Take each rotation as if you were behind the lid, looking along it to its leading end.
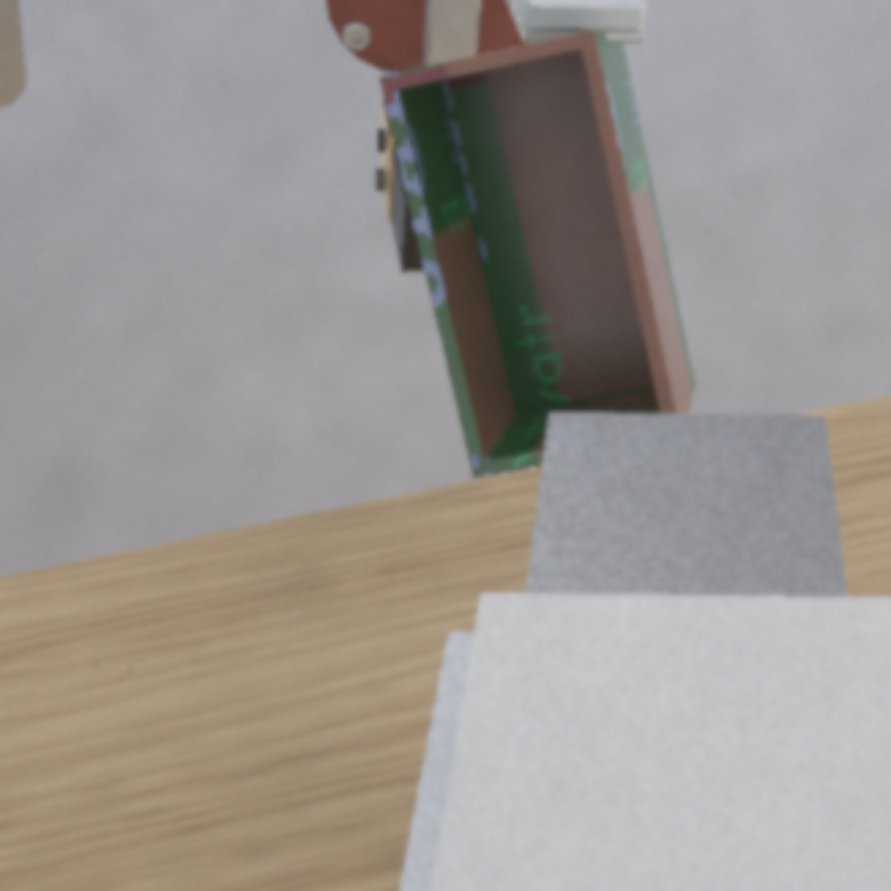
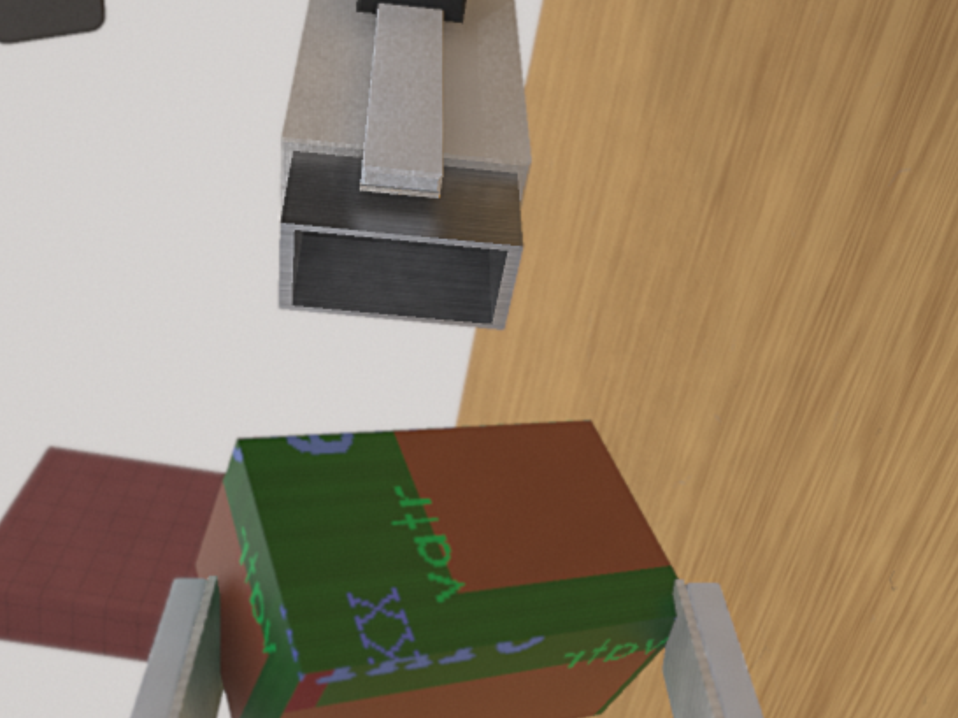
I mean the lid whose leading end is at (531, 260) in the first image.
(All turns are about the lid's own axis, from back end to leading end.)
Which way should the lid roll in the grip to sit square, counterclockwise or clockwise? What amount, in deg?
21 degrees counterclockwise
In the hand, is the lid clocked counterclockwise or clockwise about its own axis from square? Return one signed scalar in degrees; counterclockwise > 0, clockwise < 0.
-21
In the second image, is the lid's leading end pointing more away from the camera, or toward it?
Away
